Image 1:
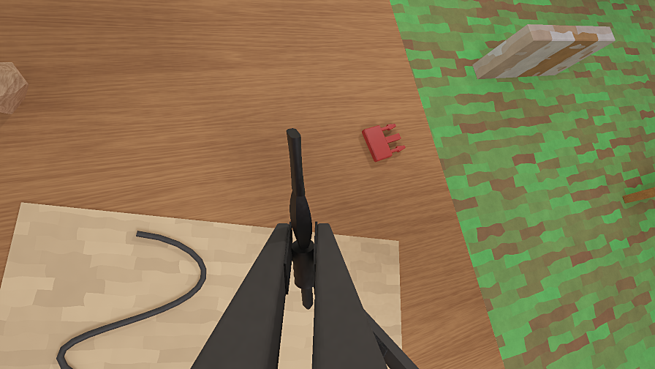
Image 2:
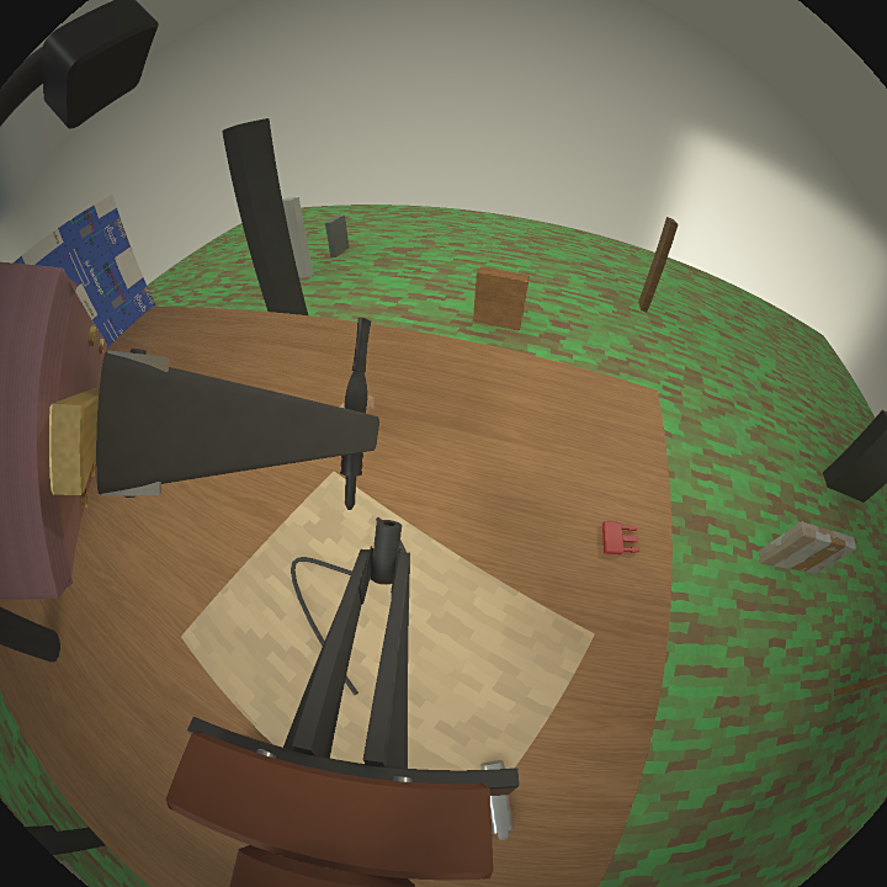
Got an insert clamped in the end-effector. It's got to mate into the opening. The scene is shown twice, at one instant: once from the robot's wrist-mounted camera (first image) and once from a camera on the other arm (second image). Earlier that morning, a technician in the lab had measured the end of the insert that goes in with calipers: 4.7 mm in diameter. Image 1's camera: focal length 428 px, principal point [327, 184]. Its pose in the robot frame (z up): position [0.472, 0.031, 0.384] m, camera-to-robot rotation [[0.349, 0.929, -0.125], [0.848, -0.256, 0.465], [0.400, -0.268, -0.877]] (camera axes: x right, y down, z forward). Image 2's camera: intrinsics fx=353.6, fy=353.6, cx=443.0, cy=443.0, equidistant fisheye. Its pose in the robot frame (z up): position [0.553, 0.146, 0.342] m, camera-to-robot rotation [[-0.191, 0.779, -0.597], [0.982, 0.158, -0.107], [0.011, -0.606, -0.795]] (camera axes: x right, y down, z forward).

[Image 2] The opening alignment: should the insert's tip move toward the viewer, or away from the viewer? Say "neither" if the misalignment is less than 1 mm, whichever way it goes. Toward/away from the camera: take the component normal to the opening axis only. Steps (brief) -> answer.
Image 2: tip at [349, 509], opening at [389, 523]
Image 1: tip at [308, 307], opening at [343, 295]
Let g be the gap along the axis, d the offset away from image 2's camera, and s the offset to the right in image 2
s ≈ -17.6 mm
In image 2 it looks 3.7 mm out along the axis: 0.95 g + 0.31 d + 0.02 s = 3.7
In image 1 it looks -14.8 mm across the axis (right is positive): -0.78 d + 0.62 s = -14.8
Solving: g = 2.6 mm, d = 5.0 mm
Answer: toward
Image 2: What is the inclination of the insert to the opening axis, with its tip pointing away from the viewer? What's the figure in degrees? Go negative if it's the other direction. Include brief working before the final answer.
If it were straight, the insert would be seen about 73° from end-on
It's seen about 73° from end-on
Its back end leans 73 - 73 = 0°
Answer: 0
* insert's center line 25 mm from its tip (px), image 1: [304, 263]
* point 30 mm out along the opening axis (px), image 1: [344, 241]
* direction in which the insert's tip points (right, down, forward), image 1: [0.04, 0.85, 0.53]
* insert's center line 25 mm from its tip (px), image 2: [352, 452]
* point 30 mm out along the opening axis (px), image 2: [398, 454]
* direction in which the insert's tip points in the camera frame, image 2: [-0.09, 0.99, 0.09]
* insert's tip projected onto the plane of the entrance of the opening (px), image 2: [349, 515]
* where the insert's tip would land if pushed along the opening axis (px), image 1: [308, 312]
